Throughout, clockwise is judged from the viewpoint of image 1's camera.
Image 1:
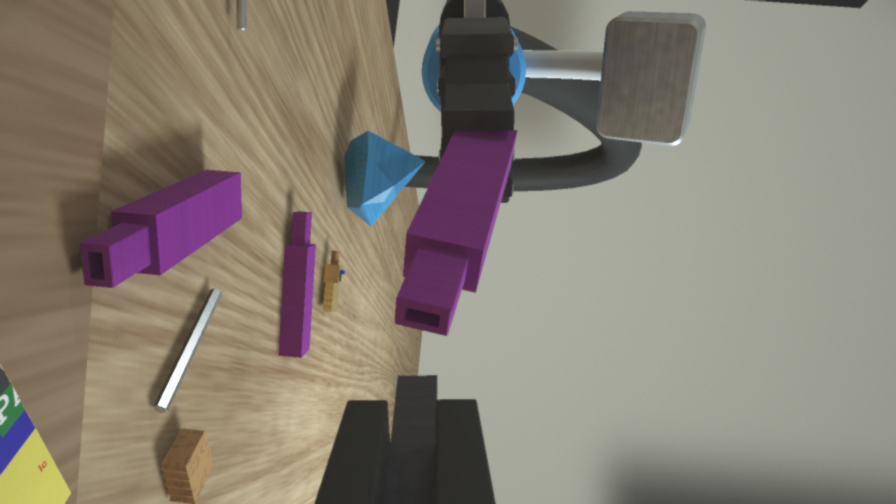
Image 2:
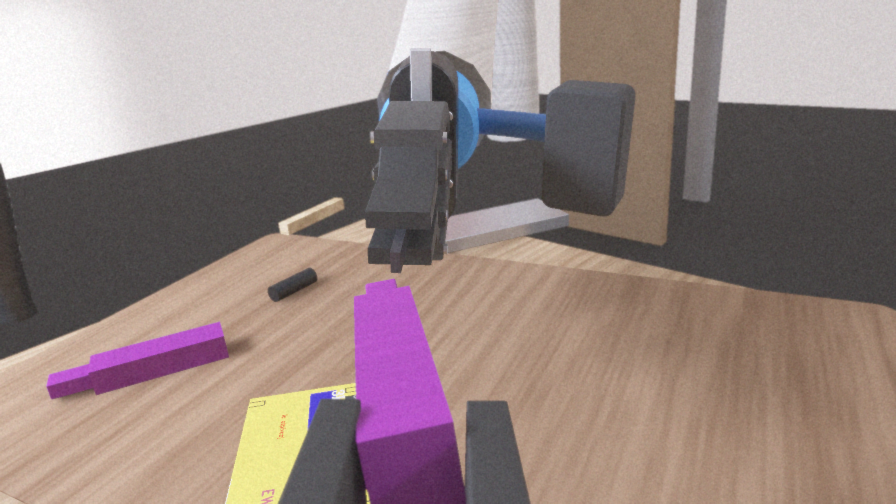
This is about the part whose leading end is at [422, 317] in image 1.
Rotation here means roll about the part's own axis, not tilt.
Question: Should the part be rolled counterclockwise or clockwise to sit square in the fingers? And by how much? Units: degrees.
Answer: Counterclockwise, 9°
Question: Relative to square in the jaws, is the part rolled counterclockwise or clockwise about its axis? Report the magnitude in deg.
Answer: Clockwise, 9°
